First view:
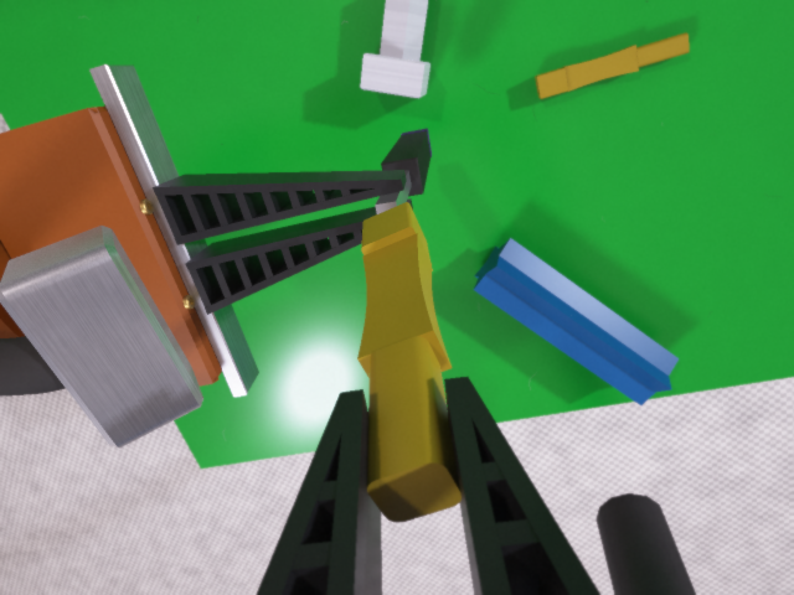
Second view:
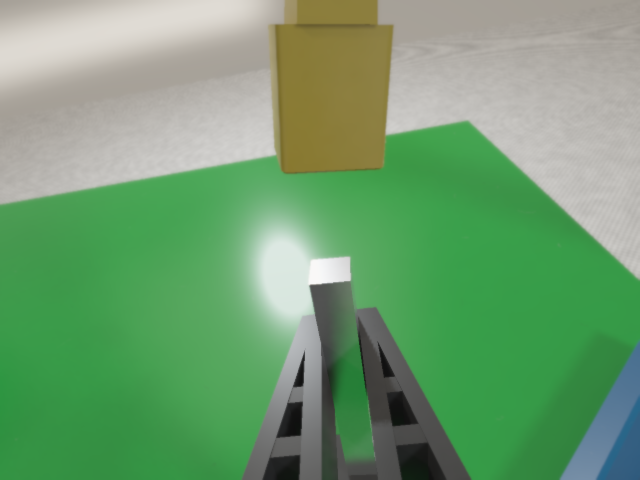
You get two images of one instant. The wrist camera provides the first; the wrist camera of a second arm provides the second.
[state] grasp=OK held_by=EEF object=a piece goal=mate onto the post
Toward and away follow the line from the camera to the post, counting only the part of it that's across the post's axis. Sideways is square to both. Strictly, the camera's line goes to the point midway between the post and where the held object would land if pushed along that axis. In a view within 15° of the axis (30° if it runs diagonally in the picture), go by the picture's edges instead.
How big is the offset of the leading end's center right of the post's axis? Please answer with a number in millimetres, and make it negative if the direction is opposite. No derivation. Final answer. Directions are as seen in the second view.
1.8
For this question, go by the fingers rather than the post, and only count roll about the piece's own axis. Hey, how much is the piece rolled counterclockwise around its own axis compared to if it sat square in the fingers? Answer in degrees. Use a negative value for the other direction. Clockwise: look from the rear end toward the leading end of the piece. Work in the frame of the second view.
16
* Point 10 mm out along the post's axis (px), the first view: (383, 222)
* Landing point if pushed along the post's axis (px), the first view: (400, 216)
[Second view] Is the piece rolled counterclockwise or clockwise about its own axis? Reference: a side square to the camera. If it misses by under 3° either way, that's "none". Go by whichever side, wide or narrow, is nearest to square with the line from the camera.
Counterclockwise
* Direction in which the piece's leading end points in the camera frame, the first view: [-0.04, -0.53, 0.85]
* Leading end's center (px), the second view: (325, 158)
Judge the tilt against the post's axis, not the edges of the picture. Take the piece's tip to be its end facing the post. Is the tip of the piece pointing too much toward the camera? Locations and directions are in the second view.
Yes
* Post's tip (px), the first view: (387, 213)
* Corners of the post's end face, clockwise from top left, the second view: (311, 260), (349, 256), (350, 280), (308, 284)
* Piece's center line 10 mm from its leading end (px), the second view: (325, 80)
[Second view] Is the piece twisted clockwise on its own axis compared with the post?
No
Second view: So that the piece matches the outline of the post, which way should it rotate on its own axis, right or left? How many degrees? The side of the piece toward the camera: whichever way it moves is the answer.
13° left
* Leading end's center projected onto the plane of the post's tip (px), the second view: (339, 255)
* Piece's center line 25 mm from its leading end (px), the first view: (398, 277)
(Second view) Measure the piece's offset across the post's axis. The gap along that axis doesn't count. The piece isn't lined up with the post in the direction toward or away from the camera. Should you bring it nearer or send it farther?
Nearer
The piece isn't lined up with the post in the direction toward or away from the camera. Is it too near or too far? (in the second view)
Too far
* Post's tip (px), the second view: (329, 270)
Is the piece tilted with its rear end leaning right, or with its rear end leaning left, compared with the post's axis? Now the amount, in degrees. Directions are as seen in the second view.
9° right
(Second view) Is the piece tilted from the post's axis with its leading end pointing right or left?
Left
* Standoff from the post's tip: 16.5 mm
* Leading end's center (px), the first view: (395, 232)
